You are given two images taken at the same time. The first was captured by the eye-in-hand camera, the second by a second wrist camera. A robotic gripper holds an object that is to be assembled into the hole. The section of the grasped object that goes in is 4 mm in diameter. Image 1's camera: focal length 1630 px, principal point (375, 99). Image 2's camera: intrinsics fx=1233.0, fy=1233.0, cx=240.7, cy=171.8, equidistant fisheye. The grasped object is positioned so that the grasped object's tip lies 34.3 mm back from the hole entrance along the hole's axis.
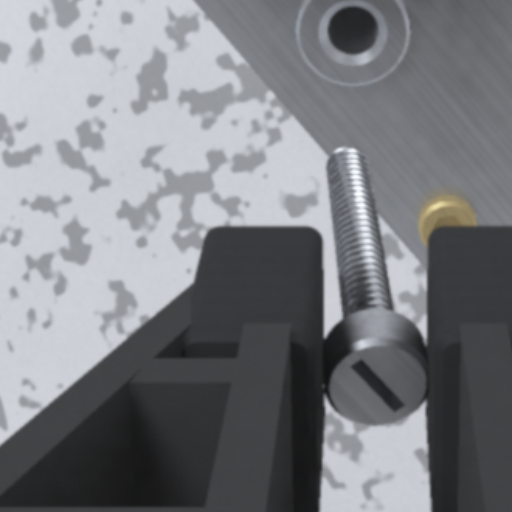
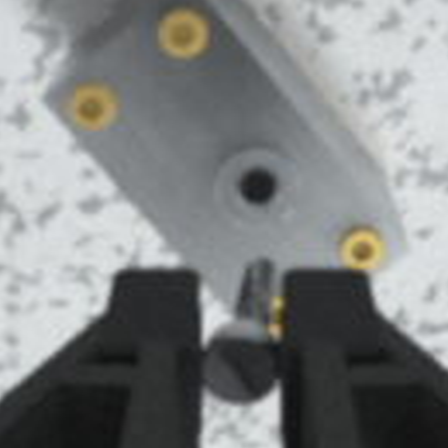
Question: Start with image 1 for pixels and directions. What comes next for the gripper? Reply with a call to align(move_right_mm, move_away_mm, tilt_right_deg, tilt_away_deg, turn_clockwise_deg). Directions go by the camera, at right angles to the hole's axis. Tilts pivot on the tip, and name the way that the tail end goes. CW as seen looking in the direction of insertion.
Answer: align(-0.1, -1.9, -5, -7, 0)
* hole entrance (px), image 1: (352, 32)
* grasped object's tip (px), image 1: (347, 164)
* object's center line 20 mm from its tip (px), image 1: (364, 287)
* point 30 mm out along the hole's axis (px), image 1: (348, 128)
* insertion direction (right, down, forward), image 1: [0.00, -0.32, 0.95]
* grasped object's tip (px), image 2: (261, 272)
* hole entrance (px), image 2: (257, 190)
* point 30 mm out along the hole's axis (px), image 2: (261, 272)
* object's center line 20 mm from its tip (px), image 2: (249, 327)
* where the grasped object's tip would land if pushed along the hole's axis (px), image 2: (258, 177)
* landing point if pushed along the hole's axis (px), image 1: (352, 49)
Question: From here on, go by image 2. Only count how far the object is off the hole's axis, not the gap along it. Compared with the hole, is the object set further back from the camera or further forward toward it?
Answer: Further forward
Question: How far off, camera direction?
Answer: 1.9 mm too close to the camera.
